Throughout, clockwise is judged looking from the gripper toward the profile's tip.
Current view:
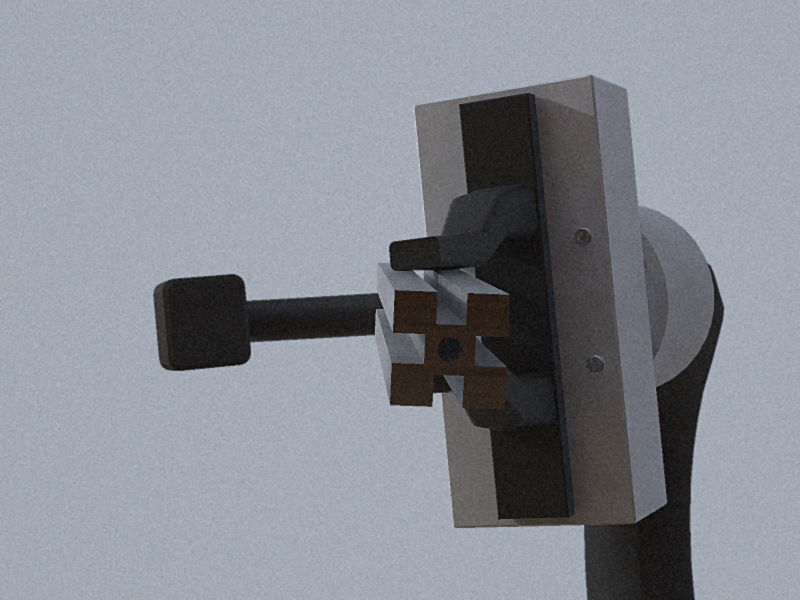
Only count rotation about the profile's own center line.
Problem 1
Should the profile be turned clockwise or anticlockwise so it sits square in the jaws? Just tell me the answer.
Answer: clockwise
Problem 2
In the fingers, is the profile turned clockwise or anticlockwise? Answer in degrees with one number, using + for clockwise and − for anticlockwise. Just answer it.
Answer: -7.6
